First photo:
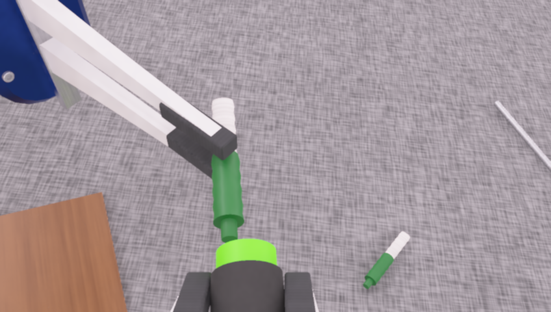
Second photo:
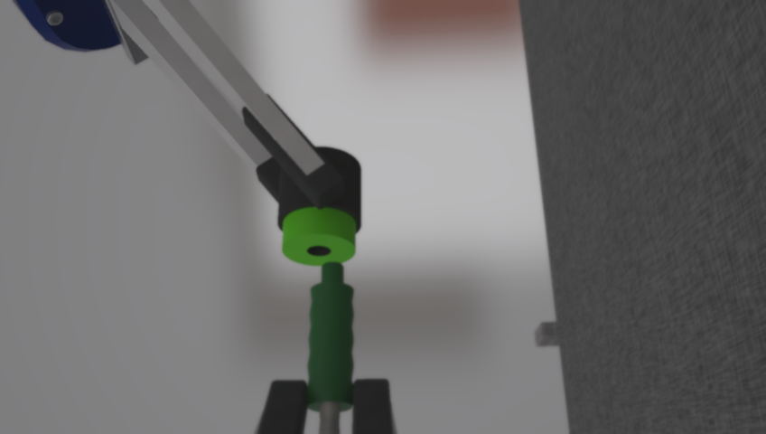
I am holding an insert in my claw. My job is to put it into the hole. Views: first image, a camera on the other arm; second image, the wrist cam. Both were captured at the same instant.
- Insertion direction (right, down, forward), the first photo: [0.07, 0.80, -0.60]
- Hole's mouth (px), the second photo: (318, 251)

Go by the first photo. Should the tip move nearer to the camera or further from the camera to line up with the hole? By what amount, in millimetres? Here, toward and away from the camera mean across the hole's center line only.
Nearer, 4 mm

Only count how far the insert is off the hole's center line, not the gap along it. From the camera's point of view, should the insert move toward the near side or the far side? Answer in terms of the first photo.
Toward the near side.
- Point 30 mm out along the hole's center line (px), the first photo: (243, 171)
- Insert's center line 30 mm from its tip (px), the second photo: (330, 393)

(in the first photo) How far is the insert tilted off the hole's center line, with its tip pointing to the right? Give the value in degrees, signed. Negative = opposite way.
2.0

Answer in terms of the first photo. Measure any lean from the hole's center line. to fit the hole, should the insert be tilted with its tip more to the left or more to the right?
left
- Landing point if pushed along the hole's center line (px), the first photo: (229, 258)
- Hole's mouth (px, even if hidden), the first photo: (246, 252)
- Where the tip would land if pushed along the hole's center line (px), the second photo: (333, 241)
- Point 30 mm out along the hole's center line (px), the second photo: (315, 371)
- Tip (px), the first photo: (229, 239)
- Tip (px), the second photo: (332, 266)
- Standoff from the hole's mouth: 7 mm
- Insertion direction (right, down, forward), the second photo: [-0.02, -0.88, 0.48]

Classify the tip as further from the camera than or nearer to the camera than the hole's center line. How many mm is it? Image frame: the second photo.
Nearer, 5 mm

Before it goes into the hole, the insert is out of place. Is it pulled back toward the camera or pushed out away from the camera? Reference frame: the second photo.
Pulled back
